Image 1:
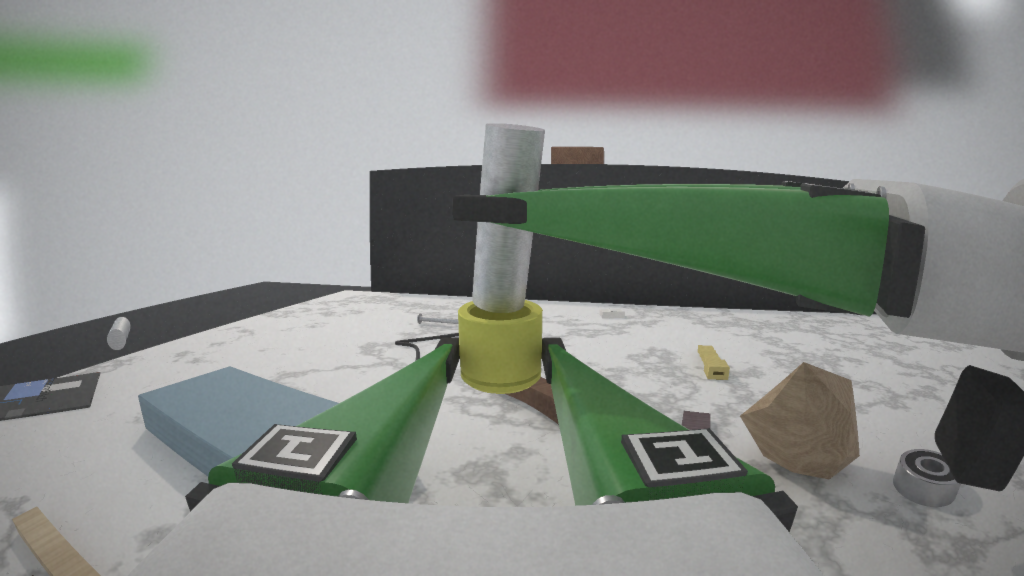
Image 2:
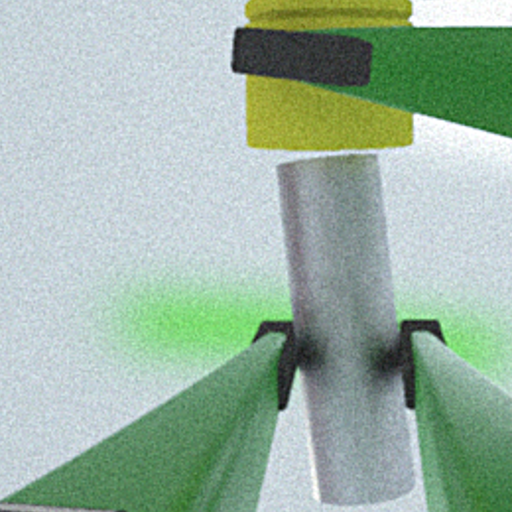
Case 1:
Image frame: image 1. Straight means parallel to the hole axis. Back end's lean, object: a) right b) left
a

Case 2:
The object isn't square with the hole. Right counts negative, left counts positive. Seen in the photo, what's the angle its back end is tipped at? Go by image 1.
-5.3°

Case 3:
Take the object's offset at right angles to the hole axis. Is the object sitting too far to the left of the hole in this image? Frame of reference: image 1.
Yes

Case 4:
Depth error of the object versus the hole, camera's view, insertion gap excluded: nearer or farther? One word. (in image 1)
farther

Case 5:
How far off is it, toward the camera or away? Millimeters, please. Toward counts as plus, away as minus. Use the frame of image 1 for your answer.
-1.2 mm

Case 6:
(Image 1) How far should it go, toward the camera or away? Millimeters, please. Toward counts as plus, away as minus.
+1.2 mm

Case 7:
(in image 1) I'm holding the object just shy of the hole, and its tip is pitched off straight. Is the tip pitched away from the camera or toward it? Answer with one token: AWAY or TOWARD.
AWAY

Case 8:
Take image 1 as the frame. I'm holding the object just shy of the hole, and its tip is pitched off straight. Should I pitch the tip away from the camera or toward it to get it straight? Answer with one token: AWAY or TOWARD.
TOWARD

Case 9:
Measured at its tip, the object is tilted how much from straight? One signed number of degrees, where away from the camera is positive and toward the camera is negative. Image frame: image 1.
+9.8°
